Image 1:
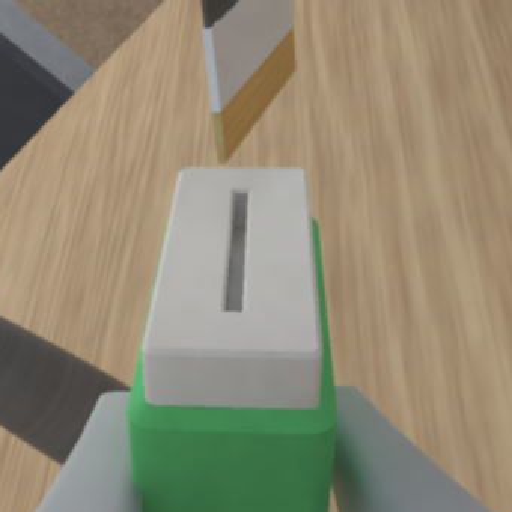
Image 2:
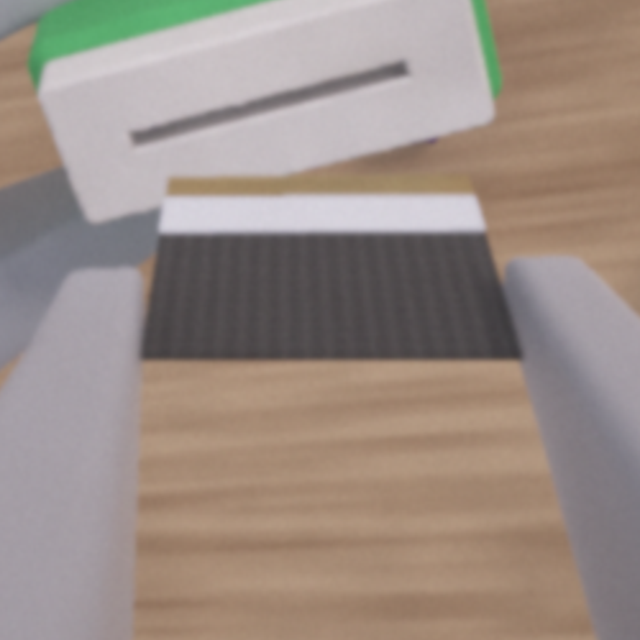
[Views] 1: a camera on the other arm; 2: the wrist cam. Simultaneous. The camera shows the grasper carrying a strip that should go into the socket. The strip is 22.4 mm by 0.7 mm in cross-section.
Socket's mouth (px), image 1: (238, 242)
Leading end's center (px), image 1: (261, 111)
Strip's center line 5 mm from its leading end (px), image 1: (256, 52)
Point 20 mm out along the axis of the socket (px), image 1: (240, 8)
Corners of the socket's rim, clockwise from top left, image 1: (234, 189), (248, 189), (242, 310), (224, 309)
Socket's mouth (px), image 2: (266, 106)
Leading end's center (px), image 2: (317, 179)
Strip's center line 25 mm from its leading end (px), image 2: (328, 338)
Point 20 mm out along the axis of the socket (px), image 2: (274, 230)
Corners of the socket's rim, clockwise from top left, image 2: (128, 135), (405, 62), (408, 77), (133, 149)
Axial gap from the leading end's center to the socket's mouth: 10.9 mm
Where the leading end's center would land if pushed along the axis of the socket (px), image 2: (310, 116)
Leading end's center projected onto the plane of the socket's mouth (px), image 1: (258, 227)

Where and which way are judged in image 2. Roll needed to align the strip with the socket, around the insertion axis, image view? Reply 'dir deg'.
ccw 14.9

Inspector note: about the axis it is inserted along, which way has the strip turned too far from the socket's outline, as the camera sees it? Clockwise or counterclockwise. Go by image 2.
clockwise

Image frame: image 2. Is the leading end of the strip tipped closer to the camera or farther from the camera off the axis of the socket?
Farther

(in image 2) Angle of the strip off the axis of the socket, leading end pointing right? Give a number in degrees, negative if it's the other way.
1.2

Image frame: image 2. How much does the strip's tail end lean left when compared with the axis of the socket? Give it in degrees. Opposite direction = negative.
1.2

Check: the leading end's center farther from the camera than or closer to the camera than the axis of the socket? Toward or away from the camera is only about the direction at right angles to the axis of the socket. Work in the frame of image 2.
Farther

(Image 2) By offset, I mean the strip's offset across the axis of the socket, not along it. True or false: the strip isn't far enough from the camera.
False
